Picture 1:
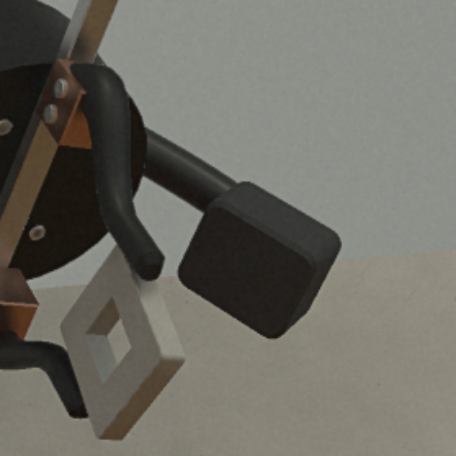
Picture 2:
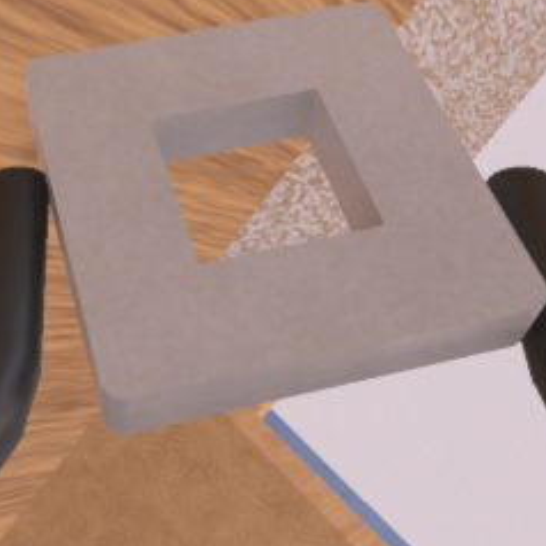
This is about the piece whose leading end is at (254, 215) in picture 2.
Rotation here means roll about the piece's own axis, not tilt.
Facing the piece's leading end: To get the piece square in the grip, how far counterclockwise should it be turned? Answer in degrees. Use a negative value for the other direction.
13
